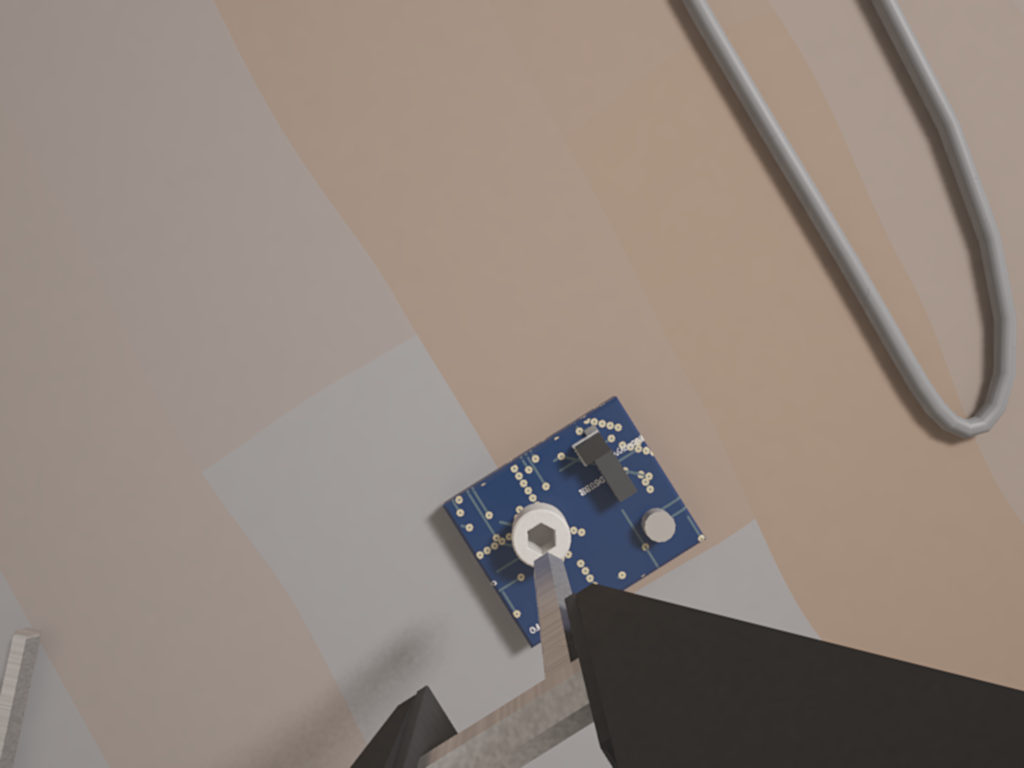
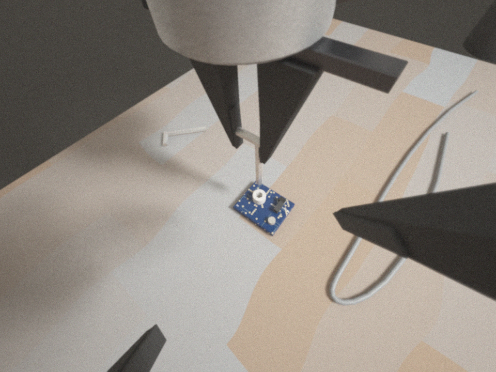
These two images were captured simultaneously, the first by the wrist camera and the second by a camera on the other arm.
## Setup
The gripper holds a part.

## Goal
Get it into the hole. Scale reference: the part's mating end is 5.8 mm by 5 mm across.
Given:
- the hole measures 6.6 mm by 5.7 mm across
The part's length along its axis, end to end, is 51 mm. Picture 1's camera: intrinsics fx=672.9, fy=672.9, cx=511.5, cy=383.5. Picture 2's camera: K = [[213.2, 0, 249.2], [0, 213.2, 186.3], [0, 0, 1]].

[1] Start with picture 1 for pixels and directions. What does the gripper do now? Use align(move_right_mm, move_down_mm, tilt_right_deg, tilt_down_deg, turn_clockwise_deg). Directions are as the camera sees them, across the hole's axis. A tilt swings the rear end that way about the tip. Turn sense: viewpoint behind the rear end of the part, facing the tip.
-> align(-0.3, -0.1, 0, 0, 0)
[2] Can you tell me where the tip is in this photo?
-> (548, 568)
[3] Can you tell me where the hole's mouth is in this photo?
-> (541, 539)
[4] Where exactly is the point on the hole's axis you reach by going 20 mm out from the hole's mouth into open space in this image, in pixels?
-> (546, 565)
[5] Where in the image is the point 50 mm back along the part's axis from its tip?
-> (574, 705)
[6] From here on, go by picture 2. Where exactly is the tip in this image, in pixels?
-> (259, 182)
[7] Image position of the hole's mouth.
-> (259, 194)
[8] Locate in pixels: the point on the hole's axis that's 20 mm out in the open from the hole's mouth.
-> (259, 183)
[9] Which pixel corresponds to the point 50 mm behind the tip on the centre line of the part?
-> (258, 139)
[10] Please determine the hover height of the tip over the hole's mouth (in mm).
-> 21.8 mm
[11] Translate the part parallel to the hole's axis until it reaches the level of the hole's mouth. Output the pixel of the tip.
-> (259, 195)
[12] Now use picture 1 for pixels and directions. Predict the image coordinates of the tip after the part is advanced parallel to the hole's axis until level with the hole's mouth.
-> (542, 539)
